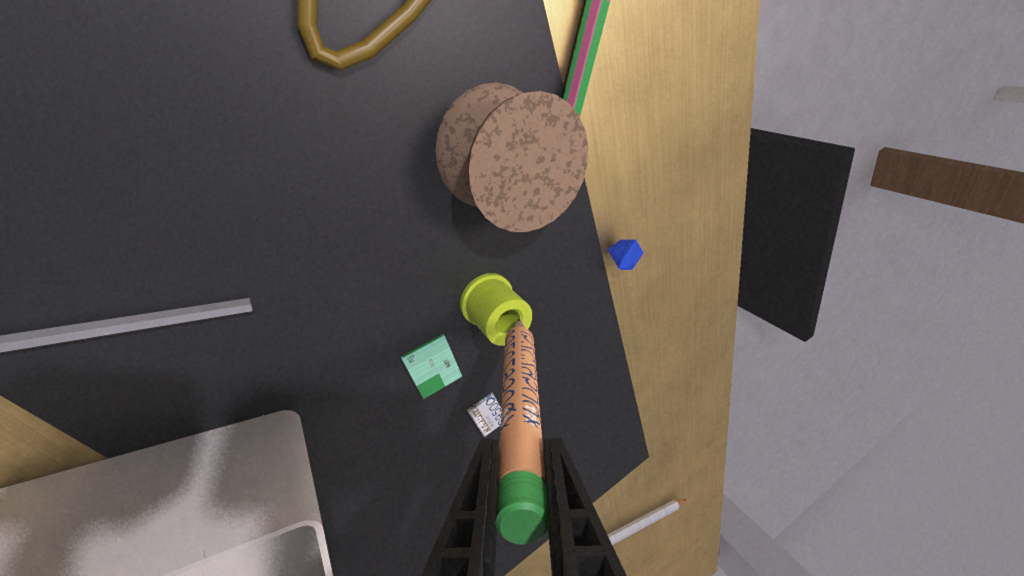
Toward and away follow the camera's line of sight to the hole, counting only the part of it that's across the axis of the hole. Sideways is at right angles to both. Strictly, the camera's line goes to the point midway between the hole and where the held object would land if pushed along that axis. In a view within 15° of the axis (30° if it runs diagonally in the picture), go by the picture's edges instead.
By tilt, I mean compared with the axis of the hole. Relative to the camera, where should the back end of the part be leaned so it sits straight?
Away from the camera

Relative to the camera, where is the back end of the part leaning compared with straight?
Toward the camera

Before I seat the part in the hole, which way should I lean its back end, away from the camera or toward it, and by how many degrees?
Away from the camera, by 27.2 degrees.

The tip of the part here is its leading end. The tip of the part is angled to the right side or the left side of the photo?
It is angled to the right side.

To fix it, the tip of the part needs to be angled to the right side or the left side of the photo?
It needs to be angled to the left side.

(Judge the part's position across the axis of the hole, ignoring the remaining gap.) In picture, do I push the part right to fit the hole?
No
